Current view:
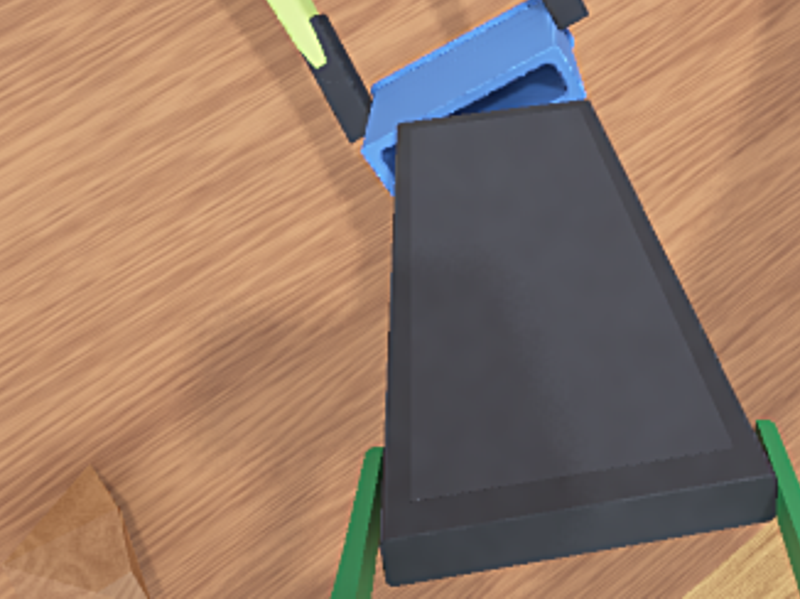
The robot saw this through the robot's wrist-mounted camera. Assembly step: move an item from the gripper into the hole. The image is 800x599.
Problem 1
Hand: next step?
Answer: Swing the item's rear end 3.4 degrees left, pivoting on its tip. Twist it 24.3 degrees counterclockwise, as seen from its rear end. Move the item 5.8 mm left and 2.6 mm to the far side. Then guide it straight in.
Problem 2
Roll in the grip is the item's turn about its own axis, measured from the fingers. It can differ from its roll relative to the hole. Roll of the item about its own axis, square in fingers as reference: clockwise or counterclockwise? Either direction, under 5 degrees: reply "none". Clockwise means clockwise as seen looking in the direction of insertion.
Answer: none
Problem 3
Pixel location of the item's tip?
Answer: (495, 124)
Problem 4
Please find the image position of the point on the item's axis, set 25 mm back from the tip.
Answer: (505, 169)
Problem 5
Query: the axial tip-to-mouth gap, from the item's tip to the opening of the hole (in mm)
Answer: 5.8
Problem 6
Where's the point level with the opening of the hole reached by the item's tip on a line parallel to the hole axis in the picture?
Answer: (495, 113)
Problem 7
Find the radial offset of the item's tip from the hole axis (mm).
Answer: 6.4
